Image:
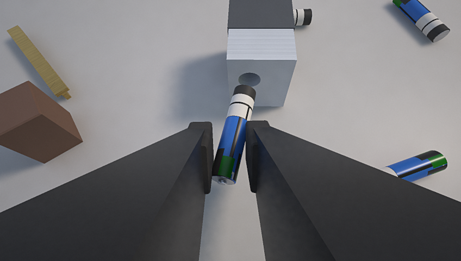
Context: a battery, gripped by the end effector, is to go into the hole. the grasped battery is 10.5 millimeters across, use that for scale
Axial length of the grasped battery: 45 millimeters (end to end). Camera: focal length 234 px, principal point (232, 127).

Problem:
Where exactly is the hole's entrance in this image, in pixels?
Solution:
(249, 80)

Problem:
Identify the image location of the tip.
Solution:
(245, 91)

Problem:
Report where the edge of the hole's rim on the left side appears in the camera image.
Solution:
(238, 80)

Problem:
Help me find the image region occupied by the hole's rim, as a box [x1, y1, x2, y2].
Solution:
[238, 72, 260, 86]

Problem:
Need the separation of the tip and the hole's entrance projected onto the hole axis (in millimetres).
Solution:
9.2 mm

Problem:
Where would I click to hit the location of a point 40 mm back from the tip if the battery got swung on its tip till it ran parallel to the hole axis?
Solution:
(243, 174)

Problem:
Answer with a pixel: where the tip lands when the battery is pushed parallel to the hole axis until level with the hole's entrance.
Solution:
(245, 75)

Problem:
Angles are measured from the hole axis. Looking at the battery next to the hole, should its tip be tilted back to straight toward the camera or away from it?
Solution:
Its tip should be tilted back toward the camera.

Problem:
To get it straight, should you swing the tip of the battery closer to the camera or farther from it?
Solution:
closer

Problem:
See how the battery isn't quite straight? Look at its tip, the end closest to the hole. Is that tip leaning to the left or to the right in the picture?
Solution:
Right

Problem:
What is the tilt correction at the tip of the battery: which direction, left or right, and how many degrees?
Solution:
Left, 11°

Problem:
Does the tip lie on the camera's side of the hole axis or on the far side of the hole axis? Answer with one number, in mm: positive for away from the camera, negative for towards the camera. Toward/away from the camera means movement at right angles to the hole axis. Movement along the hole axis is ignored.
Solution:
-3.2

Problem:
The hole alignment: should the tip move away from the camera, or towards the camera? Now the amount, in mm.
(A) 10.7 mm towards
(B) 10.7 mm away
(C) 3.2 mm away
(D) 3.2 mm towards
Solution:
C
